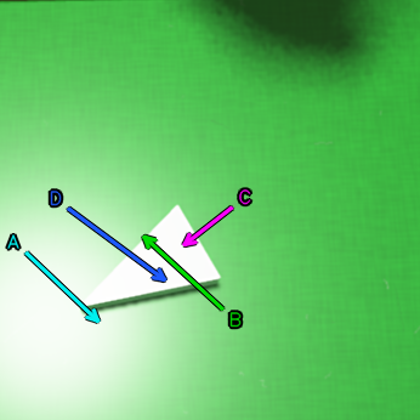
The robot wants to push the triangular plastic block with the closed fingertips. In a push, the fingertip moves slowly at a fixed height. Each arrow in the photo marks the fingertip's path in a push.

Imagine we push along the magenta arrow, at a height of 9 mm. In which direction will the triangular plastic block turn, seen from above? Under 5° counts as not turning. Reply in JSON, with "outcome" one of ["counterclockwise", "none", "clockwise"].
{"outcome": "none"}
